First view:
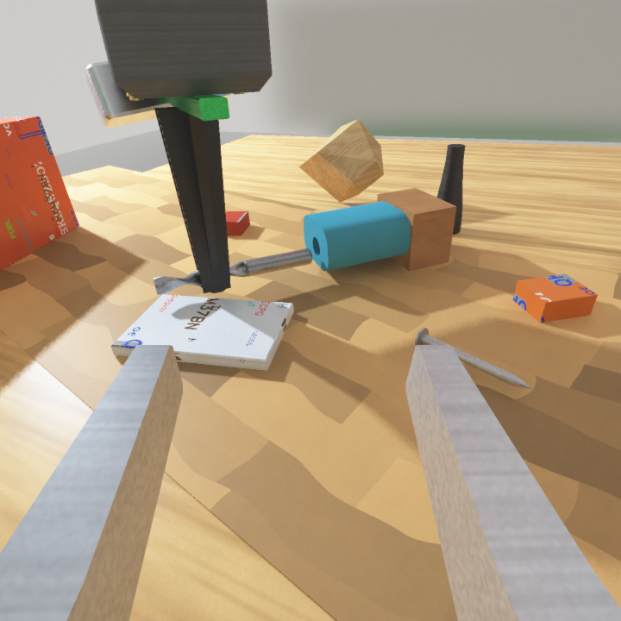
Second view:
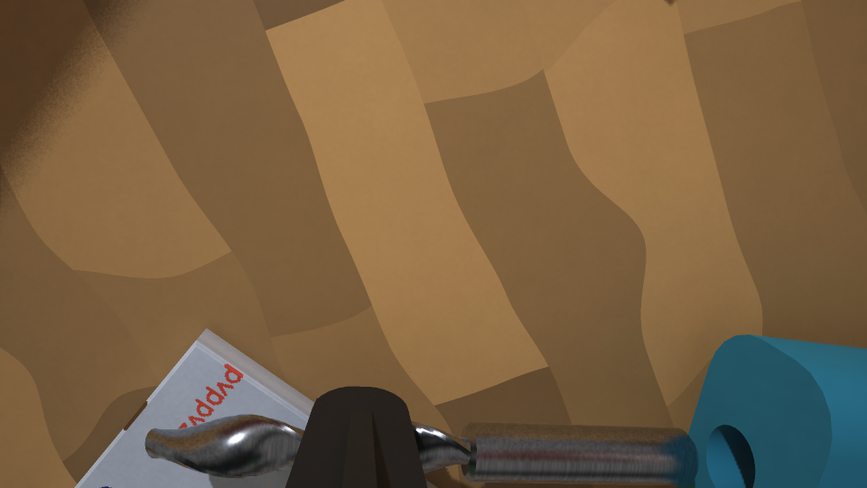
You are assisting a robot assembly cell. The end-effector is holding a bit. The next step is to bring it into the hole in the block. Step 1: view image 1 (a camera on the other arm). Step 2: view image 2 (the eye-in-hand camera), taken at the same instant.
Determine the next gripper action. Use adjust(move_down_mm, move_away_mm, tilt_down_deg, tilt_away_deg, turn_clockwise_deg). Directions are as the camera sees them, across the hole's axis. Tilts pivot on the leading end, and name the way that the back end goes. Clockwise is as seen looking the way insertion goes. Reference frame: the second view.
adjust(0.3, -4.2, -3, 0, 0)
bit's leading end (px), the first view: [309, 255]
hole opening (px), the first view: [316, 247]
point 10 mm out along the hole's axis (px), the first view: [299, 250]
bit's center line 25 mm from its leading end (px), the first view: [267, 264]
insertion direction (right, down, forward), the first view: [0.94, -0.23, 0.27]
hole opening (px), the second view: [729, 462]
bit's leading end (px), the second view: [685, 456]
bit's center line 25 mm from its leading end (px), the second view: [540, 452]
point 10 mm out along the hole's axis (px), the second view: [670, 456]
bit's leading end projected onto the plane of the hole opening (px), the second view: [711, 458]
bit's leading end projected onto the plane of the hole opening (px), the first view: [317, 254]
